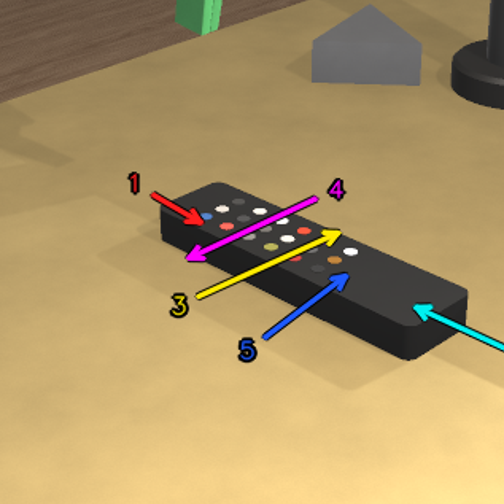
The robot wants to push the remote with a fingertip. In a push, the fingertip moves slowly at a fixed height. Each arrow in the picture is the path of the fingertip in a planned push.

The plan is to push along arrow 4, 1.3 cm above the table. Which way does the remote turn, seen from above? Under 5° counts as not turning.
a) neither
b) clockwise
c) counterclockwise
c
